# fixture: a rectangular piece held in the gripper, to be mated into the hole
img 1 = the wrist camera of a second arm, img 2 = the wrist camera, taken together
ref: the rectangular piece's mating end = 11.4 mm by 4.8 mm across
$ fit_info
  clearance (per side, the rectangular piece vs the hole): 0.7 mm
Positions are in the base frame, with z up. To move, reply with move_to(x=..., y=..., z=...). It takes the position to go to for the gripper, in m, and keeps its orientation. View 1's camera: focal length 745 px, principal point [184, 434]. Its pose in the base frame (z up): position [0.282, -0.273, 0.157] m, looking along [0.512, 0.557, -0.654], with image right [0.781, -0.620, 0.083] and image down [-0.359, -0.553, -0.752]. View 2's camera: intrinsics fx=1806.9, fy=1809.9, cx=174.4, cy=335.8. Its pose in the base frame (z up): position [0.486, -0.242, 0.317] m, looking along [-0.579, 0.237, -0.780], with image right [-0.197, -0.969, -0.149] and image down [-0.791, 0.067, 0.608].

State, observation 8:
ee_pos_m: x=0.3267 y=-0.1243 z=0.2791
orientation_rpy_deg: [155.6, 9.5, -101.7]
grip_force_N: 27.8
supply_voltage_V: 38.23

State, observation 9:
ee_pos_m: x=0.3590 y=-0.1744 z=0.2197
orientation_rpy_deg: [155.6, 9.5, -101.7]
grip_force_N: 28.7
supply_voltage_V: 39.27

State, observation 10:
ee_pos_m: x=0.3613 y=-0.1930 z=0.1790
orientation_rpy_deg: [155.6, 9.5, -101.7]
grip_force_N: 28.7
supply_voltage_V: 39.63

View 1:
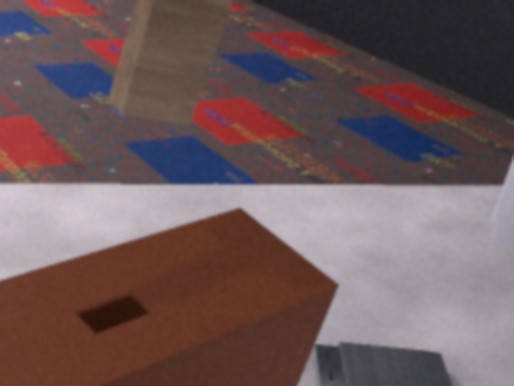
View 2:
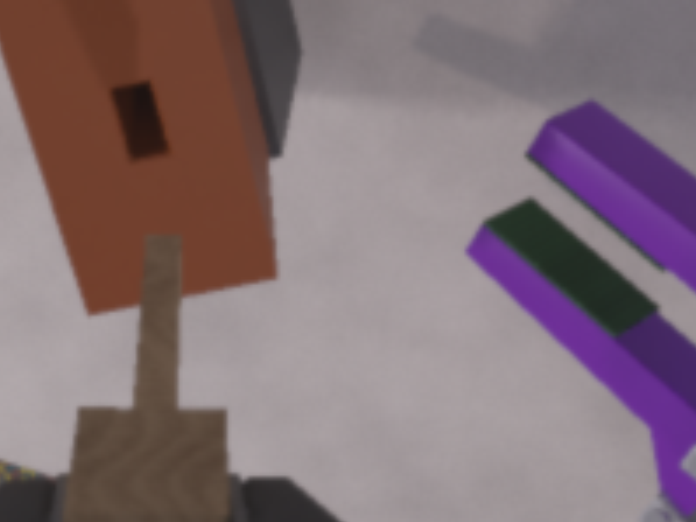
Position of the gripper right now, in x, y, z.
x=0.3613 y=-0.1930 z=0.1790
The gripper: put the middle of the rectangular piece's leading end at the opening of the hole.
move_to(x=0.3626, y=-0.1834, z=0.1395)
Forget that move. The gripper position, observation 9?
x=0.3590 y=-0.1744 z=0.2197
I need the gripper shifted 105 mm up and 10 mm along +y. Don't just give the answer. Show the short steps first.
Now at x=0.3613 y=-0.1930 z=0.1790
Move by x=0.0000 y=0.0100 z=0.1050
x: 0.3613 + 0.0000 = 0.3613
y: -0.1930 + 0.0100 = -0.1830
z: 0.1790 + 0.1050 = 0.2840
=> move_to(x=0.3613, y=-0.1830, z=0.2840)
